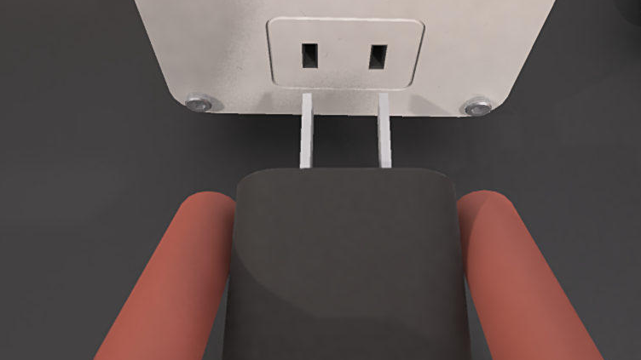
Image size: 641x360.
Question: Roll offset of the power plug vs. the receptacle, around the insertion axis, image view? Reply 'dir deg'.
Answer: ccw 2.3

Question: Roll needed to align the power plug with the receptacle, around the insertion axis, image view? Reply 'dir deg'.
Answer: cw 2.3

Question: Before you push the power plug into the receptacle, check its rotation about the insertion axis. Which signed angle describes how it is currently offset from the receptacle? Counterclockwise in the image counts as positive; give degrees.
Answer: +2.3°

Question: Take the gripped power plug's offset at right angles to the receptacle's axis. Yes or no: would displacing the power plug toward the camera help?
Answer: No
